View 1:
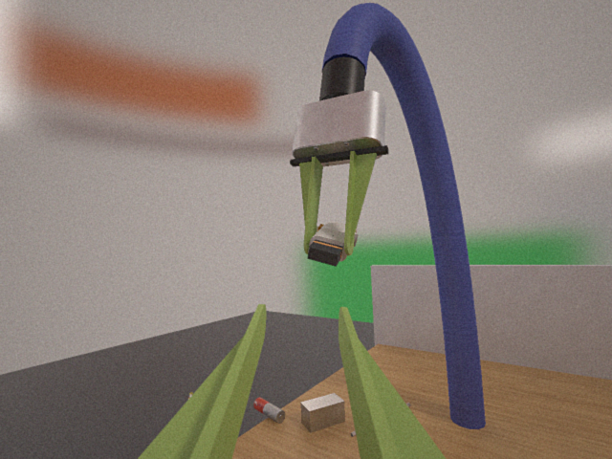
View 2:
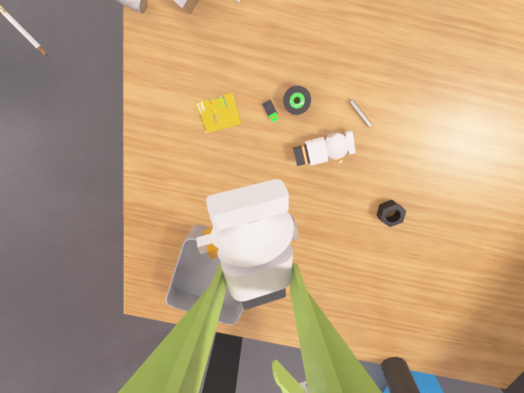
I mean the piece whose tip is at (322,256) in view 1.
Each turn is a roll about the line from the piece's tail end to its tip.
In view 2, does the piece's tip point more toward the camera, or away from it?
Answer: away
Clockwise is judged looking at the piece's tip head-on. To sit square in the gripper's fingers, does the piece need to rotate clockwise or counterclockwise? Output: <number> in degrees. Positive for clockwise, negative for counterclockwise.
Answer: -18
